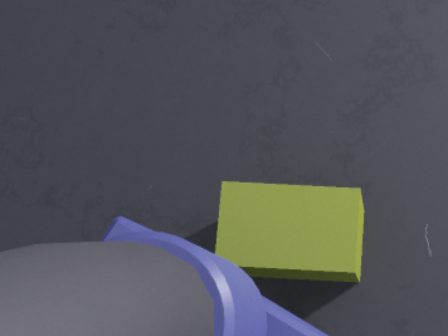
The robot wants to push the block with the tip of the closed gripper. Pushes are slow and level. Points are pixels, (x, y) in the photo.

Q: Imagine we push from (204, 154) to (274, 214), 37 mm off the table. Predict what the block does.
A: It slides, and turns counterclockwise by about 5° (seen from above).
